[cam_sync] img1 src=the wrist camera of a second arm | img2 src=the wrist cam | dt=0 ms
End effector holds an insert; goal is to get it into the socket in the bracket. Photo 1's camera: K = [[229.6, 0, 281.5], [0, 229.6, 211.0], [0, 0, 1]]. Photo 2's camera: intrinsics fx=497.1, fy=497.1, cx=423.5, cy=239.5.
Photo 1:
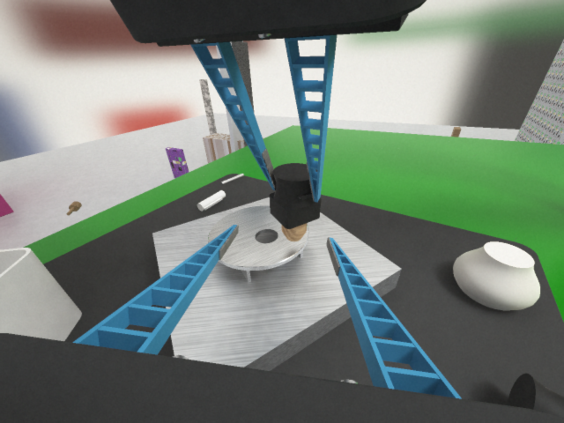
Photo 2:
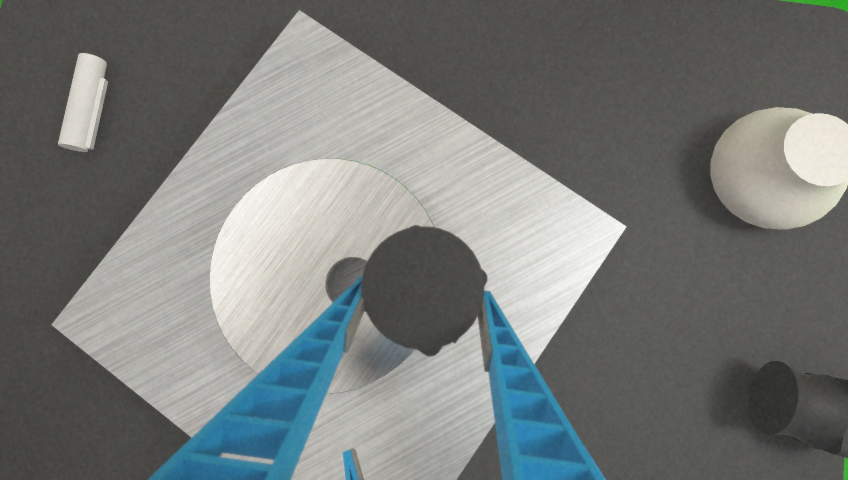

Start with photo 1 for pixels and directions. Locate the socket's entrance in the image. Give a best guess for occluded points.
(266,235)
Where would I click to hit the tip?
(293,236)
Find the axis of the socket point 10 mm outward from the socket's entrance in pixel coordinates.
(265,227)
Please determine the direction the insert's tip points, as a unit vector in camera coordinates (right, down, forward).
[0.01, 0.84, 0.54]
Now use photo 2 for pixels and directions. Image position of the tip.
(423,293)
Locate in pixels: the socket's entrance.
(352,283)
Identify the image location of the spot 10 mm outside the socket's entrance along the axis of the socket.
(347,282)
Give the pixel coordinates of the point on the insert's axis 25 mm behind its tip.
(423,291)
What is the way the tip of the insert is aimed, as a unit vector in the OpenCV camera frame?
[0.00, 0.13, 0.99]
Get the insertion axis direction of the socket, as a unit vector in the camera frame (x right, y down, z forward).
[0.03, 0.14, 0.99]
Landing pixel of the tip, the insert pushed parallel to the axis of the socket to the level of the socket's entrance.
(424,293)
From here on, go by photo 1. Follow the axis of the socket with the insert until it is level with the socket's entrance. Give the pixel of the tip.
(294,246)
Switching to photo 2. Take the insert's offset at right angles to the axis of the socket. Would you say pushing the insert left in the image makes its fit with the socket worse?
No
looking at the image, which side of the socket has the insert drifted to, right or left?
right
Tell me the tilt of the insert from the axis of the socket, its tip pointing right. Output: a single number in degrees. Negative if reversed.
-2
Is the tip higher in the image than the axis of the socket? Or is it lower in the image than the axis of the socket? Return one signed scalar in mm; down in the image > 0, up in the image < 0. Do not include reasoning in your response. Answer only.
4.5
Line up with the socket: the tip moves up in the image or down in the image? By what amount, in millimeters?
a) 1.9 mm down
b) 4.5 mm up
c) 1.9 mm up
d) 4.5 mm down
b
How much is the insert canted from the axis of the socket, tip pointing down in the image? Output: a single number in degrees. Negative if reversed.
0
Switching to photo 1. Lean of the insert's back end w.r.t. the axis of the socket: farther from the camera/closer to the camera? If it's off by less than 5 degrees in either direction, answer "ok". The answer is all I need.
ok
